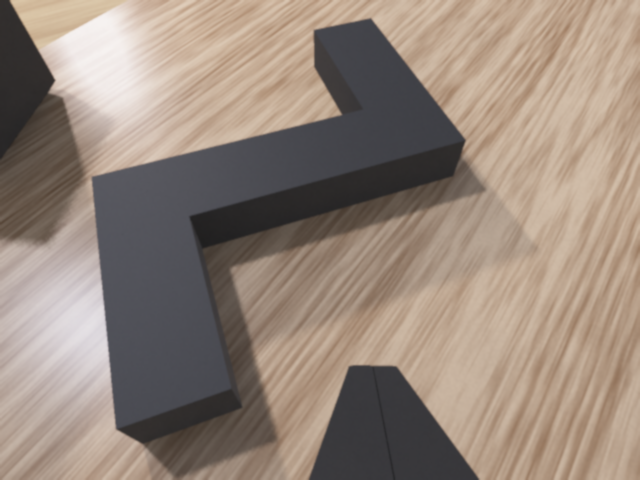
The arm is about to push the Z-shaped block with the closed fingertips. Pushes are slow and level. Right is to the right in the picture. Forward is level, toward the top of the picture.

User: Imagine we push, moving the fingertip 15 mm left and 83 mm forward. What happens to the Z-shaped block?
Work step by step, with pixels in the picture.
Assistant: The push goes from (371, 379) to (306, 112).
In the picture, it goes mostly up.
The center of mass is at (286, 176).
The push's line passes right of the center of mass.
Pushing up, right of the center of mass, turns it counterclockwise.
Answer: It slides, and turns counterclockwise by about 15° (seen from above).
